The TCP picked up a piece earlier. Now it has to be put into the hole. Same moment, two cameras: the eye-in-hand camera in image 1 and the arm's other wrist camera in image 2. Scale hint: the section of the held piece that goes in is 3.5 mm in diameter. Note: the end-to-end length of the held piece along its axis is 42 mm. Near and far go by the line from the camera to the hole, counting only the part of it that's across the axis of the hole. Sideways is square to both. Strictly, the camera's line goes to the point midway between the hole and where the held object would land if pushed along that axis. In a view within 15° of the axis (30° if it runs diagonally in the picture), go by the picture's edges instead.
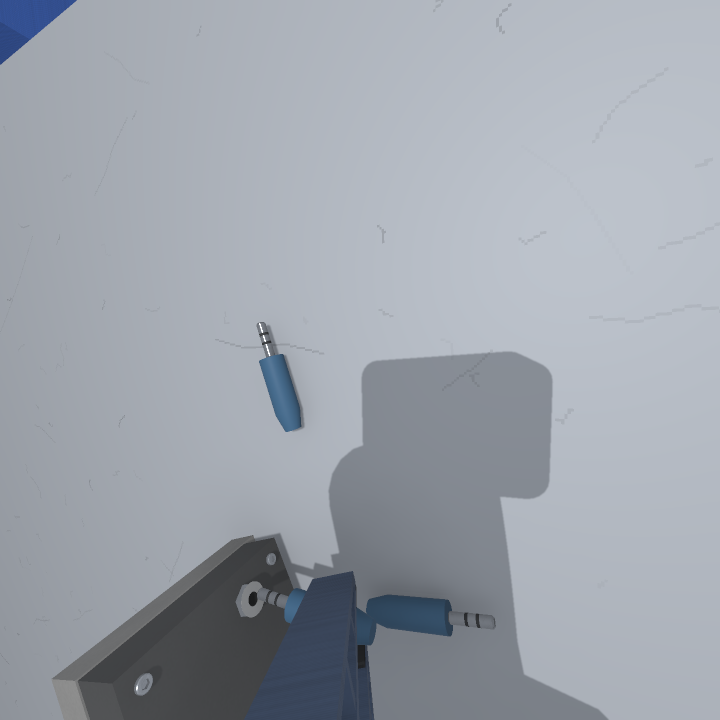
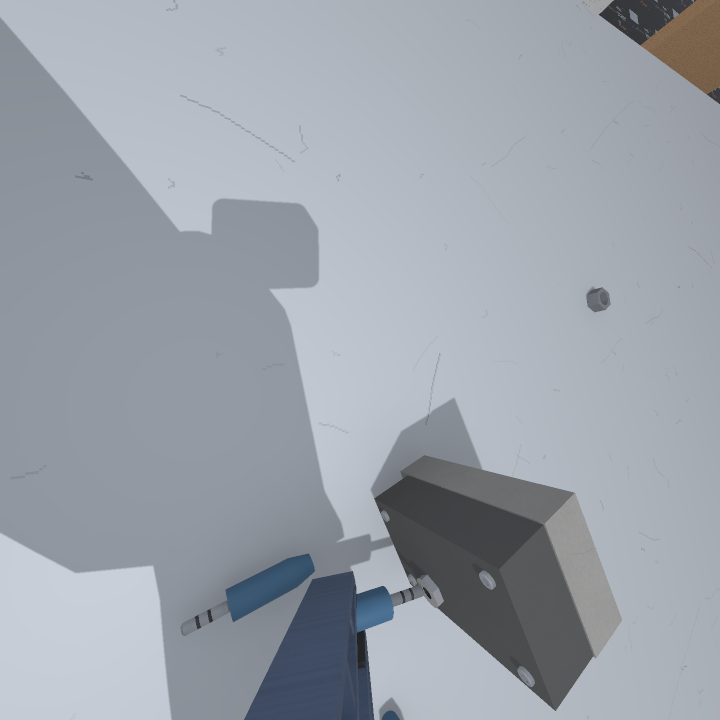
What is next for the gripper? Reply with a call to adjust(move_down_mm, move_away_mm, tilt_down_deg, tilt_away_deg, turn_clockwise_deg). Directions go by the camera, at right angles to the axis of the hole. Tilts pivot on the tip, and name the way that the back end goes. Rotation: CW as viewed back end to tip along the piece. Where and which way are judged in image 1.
adjust(1.5, -2.1, -17, -13, 0)

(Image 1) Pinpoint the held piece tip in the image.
(259, 593)

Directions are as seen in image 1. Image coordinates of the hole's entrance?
(253, 598)

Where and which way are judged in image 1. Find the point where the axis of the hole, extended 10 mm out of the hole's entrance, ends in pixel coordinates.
(274, 596)

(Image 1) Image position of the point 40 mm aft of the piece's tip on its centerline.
(365, 629)

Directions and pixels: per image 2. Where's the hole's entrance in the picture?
(427, 592)

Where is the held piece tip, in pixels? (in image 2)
(421, 590)

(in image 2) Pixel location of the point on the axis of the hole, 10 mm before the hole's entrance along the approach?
(405, 613)

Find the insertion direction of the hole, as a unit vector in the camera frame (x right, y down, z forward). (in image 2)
[0.82, -0.37, 0.43]

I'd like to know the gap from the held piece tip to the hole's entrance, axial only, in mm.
1 mm

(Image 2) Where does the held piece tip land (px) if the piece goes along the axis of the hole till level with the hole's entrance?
(422, 589)

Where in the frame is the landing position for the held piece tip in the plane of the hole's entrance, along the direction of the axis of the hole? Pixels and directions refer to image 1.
(258, 593)

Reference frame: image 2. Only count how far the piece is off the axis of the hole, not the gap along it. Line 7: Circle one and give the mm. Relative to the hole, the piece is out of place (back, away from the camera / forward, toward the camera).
Back, away from the camera, 2 mm
